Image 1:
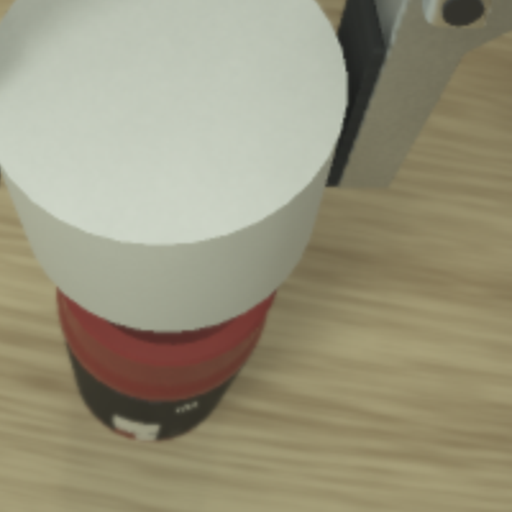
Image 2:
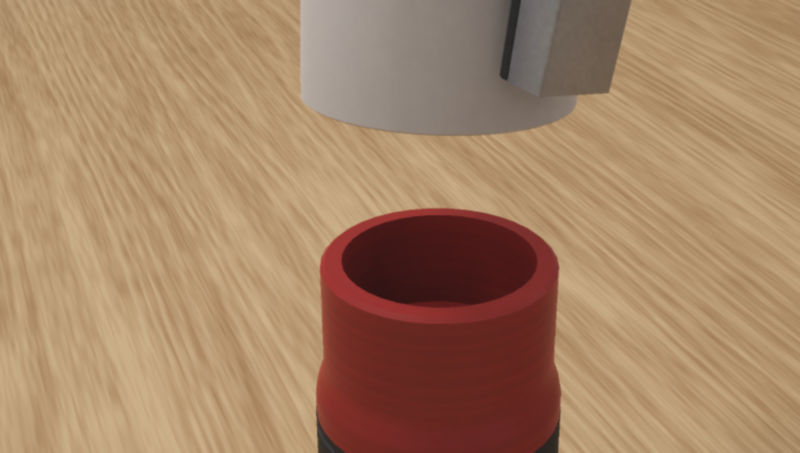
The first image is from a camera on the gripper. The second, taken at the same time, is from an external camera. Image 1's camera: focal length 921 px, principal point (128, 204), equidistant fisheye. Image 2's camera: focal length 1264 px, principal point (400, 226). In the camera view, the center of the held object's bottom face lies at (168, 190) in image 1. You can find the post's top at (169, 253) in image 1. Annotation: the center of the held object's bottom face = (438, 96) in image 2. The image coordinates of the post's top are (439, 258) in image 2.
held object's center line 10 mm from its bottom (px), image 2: (440, 34)
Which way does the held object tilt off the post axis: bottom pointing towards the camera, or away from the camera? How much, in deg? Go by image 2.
6 deg towards
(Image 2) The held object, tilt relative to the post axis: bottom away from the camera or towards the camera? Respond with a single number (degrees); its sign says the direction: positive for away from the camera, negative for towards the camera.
-6
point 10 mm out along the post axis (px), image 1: (172, 234)
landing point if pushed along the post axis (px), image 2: (437, 253)
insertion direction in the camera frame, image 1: [-0.01, 0.36, 0.93]
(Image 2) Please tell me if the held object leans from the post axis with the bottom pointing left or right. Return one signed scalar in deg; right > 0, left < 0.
-2
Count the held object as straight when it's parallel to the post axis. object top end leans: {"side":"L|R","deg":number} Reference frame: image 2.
{"side":"R","deg":2}
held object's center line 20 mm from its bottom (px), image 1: (165, 120)
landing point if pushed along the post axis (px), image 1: (160, 250)
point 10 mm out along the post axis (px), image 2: (439, 204)
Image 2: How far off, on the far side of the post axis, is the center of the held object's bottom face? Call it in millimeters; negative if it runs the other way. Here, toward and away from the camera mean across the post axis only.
2
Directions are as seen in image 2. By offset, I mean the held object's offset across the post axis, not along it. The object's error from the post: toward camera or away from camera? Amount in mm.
Away from camera, 2 mm.
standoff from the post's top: 28 mm
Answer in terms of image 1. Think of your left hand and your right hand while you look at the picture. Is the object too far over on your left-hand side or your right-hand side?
It's too far over on the left-hand side.
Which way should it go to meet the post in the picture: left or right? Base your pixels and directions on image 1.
Right
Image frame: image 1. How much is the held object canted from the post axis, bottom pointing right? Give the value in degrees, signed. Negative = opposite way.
5
